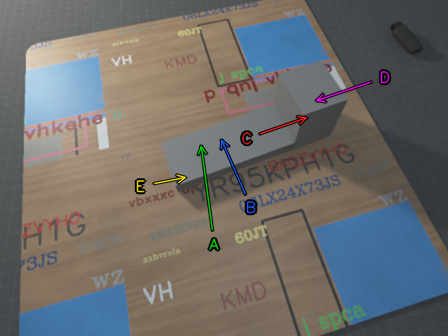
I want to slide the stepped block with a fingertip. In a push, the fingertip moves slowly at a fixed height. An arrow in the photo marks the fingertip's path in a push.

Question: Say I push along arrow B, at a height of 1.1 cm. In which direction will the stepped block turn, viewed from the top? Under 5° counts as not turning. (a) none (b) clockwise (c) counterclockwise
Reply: b
